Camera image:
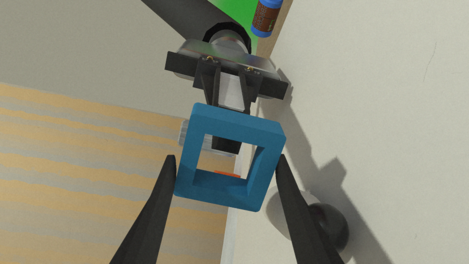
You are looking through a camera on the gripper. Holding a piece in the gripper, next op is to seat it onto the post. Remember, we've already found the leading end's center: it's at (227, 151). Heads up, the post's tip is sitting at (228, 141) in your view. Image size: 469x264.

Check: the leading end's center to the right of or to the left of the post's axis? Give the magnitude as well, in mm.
0.5 mm left

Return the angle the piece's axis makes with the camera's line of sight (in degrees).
28

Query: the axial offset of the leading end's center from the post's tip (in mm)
6.2

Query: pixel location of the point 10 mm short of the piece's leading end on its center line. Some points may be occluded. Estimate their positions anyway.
(227, 162)

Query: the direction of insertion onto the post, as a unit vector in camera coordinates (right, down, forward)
[-0.03, -0.41, 0.91]

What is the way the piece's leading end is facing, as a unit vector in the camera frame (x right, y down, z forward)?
[-0.03, -0.41, 0.91]

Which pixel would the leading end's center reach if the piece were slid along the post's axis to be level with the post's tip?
(227, 144)

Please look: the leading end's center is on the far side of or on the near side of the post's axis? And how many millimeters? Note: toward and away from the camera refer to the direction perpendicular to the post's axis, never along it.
1.9 mm to the far side

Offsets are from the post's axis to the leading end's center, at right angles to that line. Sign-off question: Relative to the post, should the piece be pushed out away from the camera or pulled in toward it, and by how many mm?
In toward the camera, 1.9 mm

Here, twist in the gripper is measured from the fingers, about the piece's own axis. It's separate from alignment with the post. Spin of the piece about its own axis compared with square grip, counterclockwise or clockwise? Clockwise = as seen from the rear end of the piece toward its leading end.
Clockwise

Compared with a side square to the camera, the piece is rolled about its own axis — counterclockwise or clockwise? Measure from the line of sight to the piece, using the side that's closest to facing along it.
Clockwise

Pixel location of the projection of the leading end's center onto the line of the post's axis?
(228, 147)
